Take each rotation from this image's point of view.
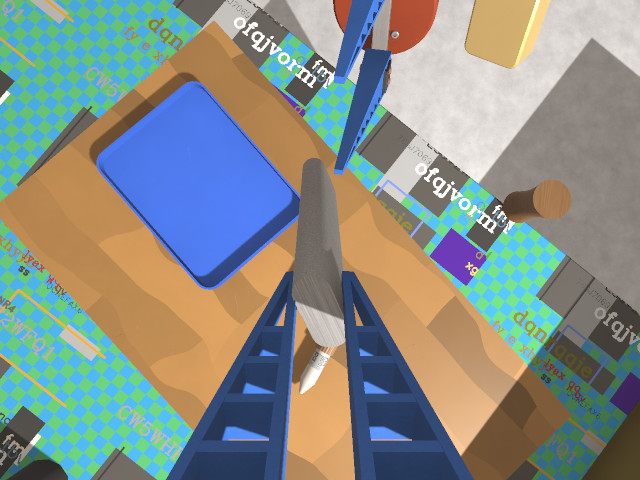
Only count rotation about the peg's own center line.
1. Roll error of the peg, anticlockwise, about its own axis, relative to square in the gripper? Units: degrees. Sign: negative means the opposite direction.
21.2
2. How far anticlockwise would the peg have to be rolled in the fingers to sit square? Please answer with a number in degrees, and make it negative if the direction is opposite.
-21.2
